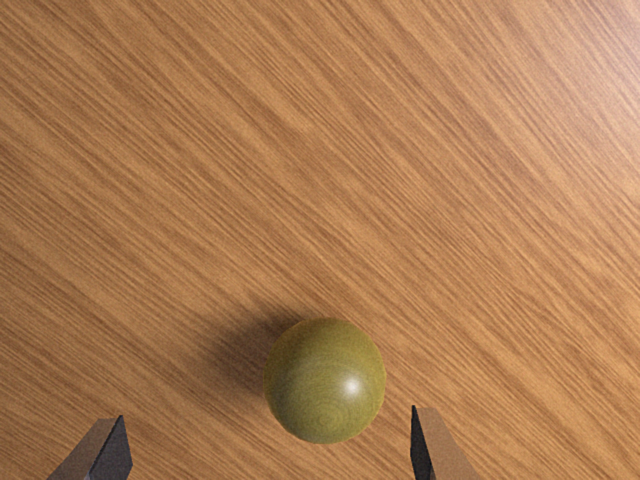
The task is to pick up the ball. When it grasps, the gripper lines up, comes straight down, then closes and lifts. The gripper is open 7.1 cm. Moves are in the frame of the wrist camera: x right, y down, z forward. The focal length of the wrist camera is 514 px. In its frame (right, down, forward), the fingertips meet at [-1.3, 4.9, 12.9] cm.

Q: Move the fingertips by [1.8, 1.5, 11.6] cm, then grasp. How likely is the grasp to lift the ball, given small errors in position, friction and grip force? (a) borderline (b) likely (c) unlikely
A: a

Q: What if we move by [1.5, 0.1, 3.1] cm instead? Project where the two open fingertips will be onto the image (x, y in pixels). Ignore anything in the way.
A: [212, 405] and [440, 398]

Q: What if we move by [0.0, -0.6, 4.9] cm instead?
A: [181, 368] and [385, 361]
